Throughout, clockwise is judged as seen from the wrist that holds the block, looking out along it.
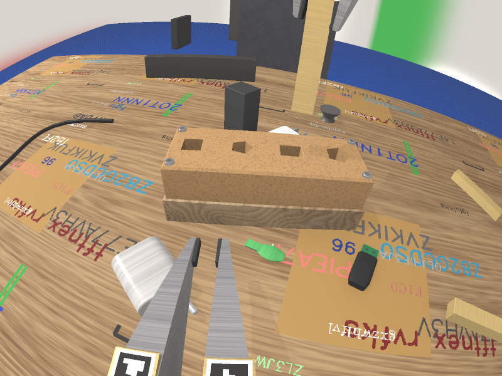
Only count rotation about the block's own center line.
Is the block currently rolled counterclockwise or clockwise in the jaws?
Counterclockwise
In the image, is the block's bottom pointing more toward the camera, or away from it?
Away
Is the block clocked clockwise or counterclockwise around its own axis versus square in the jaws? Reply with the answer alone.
Counterclockwise
